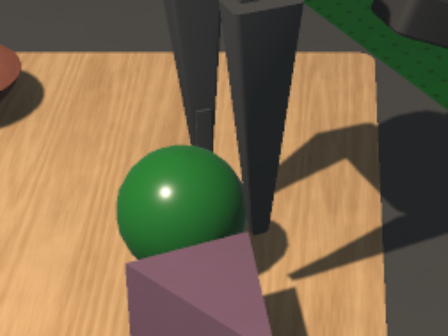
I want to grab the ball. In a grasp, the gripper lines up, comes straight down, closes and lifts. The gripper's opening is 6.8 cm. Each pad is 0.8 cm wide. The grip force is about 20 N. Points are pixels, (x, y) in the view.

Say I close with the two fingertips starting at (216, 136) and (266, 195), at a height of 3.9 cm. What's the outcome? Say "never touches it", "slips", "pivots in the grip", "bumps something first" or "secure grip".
never touches it
